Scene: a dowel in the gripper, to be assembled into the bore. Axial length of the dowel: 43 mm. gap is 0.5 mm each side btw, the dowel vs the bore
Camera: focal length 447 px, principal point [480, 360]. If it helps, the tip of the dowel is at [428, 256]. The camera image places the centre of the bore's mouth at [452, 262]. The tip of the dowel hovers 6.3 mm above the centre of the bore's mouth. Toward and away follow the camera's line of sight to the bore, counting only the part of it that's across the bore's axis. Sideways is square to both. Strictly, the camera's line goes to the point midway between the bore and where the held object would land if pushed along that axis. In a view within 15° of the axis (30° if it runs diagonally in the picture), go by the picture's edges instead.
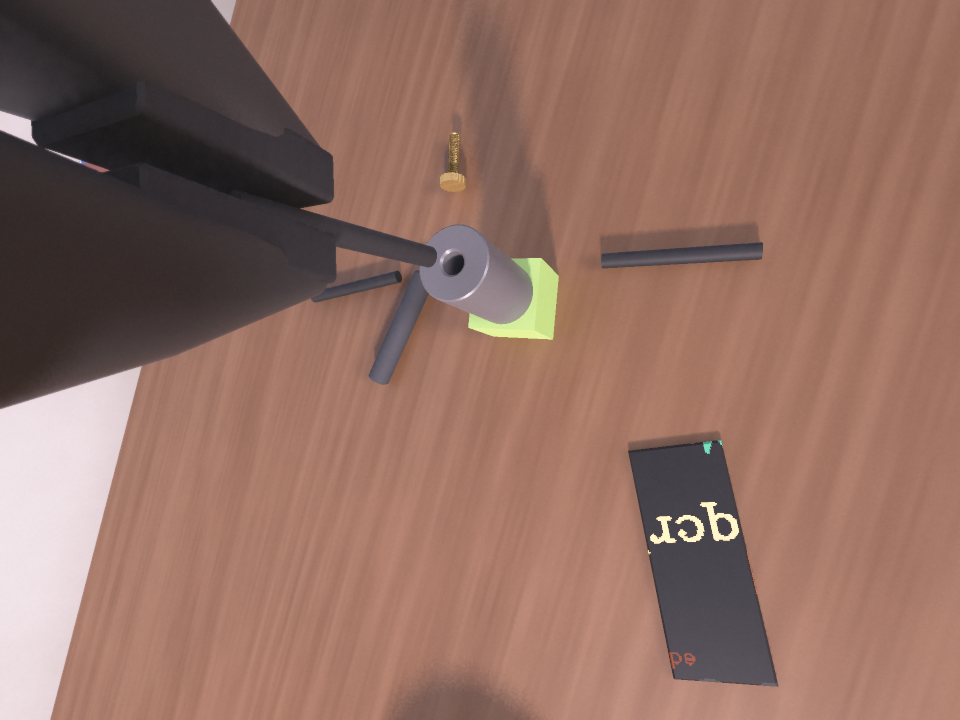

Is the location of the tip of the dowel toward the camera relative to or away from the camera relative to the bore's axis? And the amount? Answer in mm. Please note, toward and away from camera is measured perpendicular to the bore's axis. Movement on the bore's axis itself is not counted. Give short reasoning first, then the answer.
Tip at [428, 256], bore at [452, 262]
Gap along the axis ≈ 6.3 mm
Pushed straight in, it lands at [442, 264]
Its miss has a component of 7.4 px away from the camera
Scale that way ≈ 3.57 px/mm
Offset = 7.4 / 3.57 = 2.1 mm
Answer: Away, 2.1 mm

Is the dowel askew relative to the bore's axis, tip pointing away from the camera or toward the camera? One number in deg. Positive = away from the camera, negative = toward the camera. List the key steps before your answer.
If it were straight, the dowel would be seen about 36° from end-on
It's seen about 42° from end-on
Its back end leans 42 - 36 = 6° away from the camera, so its tip points toward the camera
Answer: -6

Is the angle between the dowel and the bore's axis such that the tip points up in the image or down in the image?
Up
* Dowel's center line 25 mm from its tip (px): [337, 233]
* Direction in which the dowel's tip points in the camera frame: [0.56, -0.02, 0.83]
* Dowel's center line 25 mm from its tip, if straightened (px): [355, 214]
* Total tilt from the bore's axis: 12°
